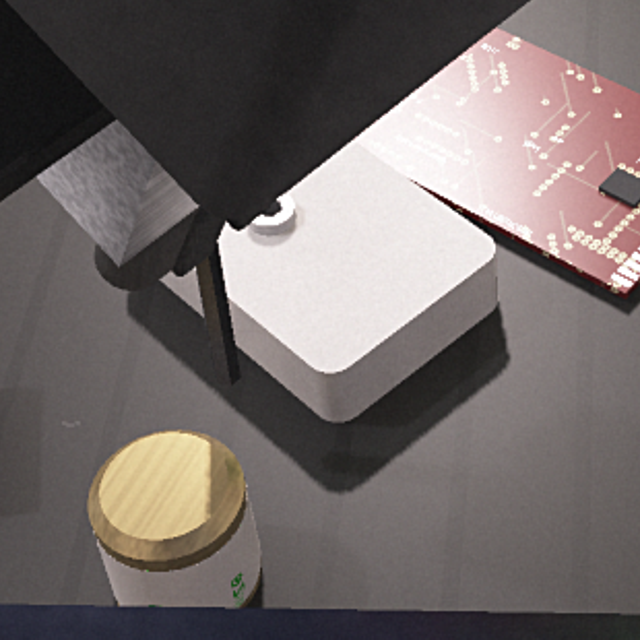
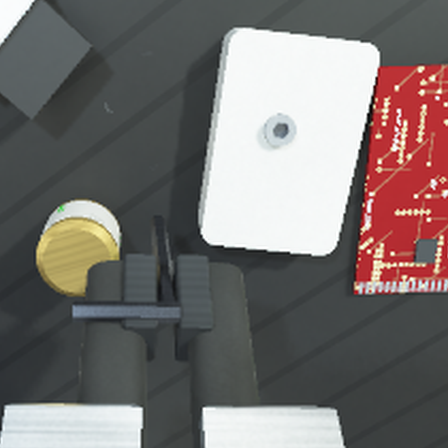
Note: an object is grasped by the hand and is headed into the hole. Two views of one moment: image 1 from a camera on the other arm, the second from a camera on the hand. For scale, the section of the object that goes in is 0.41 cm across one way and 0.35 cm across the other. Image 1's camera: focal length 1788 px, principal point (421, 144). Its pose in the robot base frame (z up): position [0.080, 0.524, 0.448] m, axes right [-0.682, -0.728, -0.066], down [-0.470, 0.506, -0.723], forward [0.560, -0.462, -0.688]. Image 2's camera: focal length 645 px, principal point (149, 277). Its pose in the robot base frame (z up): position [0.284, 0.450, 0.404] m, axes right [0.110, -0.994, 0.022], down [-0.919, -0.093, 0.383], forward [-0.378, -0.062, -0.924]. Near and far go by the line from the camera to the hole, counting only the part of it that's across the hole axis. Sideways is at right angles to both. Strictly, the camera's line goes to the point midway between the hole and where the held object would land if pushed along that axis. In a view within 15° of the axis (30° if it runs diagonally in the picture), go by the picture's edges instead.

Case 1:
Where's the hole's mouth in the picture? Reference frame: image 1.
(269, 208)
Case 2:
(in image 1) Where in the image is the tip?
(228, 376)
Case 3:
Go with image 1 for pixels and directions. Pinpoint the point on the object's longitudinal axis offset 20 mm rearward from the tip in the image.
(212, 288)
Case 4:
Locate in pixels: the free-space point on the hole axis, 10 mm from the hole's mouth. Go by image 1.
(262, 165)
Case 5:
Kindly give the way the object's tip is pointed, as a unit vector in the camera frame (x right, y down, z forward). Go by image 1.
[0.03, 0.71, 0.70]
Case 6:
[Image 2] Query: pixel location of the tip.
(157, 221)
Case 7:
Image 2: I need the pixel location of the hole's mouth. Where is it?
(281, 130)
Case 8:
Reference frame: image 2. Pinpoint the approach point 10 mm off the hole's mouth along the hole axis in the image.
(289, 138)
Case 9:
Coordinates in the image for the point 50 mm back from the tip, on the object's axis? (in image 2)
(168, 308)
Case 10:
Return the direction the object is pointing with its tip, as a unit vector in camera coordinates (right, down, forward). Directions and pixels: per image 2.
[-0.03, -0.42, 0.91]
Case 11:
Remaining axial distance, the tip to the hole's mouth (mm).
4.1 mm
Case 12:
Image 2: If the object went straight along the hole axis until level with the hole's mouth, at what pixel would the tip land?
(157, 216)
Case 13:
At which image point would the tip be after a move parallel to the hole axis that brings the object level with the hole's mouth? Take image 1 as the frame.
(231, 393)
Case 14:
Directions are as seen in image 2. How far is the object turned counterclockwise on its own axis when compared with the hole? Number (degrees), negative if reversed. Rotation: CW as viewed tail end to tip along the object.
5
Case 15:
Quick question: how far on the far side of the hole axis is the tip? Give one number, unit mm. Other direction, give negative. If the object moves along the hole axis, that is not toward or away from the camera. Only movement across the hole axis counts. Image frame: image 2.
5.0
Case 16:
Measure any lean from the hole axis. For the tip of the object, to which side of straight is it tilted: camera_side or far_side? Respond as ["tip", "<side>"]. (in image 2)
["tip", "camera_side"]
